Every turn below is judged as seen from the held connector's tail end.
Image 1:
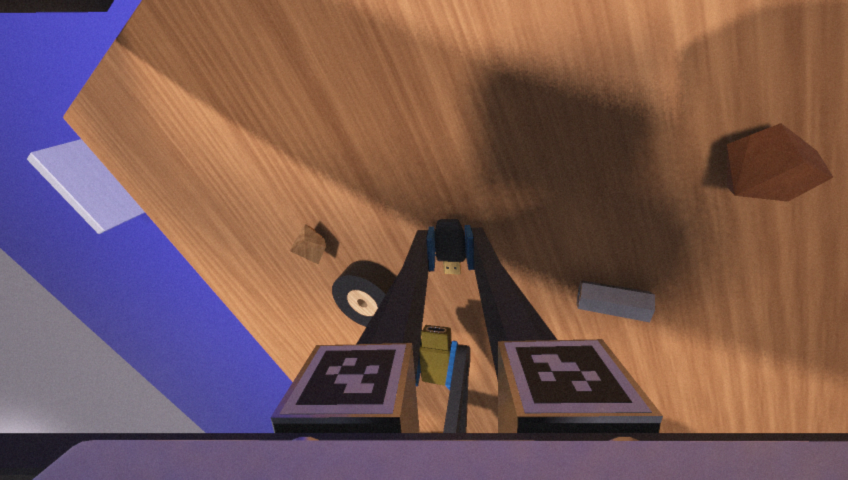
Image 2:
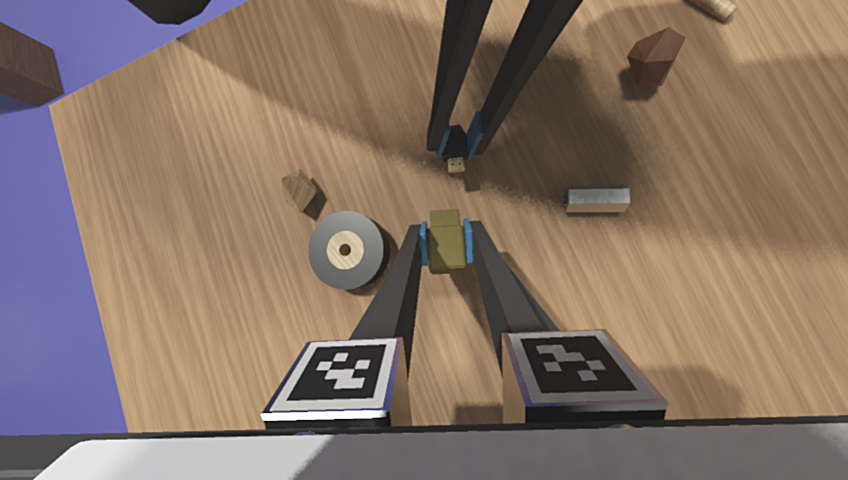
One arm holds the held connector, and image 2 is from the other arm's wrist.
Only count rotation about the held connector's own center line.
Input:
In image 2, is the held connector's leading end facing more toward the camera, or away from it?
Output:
Toward
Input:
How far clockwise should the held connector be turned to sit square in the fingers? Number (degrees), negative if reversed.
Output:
-17
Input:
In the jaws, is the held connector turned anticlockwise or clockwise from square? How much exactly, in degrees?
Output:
17° clockwise
